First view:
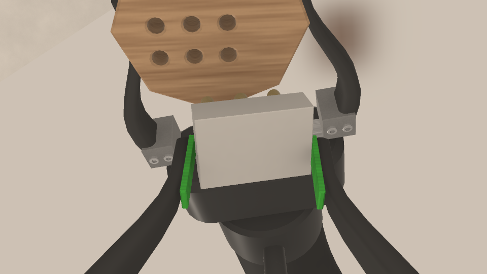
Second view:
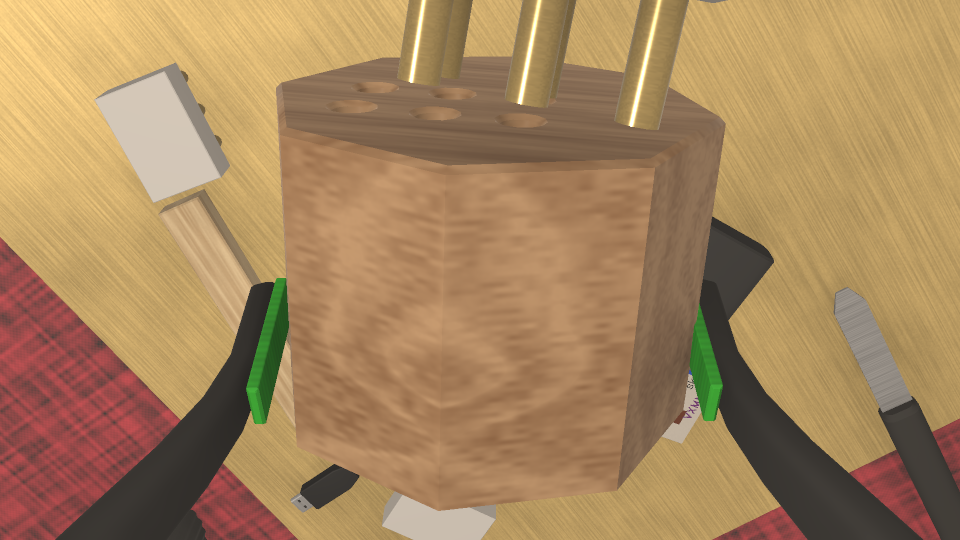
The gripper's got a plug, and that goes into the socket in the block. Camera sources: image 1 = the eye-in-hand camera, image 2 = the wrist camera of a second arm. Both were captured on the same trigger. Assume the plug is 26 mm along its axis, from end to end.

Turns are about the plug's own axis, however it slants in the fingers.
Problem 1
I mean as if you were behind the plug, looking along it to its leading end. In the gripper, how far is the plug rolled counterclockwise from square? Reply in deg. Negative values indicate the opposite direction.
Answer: 2
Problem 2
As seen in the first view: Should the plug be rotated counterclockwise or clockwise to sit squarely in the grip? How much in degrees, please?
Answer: 2° clockwise
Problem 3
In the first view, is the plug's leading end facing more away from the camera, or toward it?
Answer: Away
